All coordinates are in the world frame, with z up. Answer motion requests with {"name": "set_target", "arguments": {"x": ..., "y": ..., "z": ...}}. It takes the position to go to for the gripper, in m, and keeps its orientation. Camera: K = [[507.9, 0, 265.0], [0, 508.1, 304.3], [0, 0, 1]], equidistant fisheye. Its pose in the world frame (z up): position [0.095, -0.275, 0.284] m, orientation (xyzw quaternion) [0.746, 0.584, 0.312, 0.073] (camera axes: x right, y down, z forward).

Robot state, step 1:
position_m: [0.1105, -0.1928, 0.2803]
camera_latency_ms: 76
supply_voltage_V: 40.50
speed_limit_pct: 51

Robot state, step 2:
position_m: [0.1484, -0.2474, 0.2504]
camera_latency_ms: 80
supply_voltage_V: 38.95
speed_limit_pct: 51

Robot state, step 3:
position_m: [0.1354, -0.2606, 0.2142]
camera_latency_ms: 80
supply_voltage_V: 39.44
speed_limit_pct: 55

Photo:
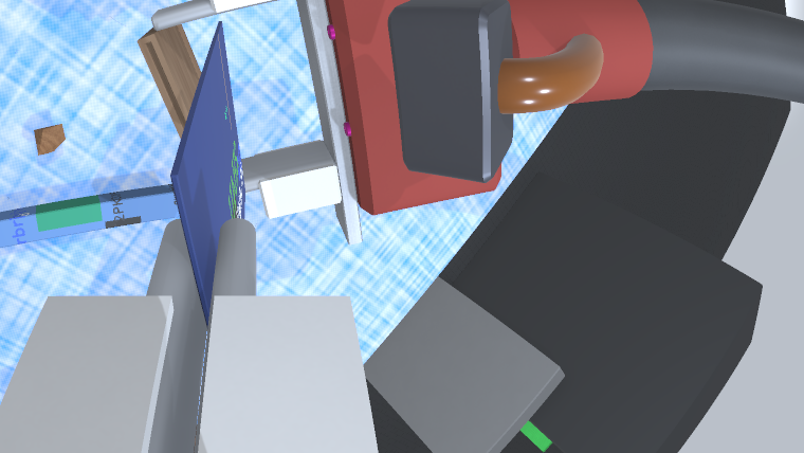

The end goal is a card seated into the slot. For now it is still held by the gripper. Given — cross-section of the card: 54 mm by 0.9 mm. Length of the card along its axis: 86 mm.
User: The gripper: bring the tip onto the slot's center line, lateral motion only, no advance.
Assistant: {"name": "set_target", "arguments": {"x": 0.1412, "y": -0.2781, "z": 0.2059}}
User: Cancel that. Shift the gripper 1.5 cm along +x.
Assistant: {"name": "set_target", "arguments": {"x": 0.1504, "y": -0.2606, "z": 0.2142}}
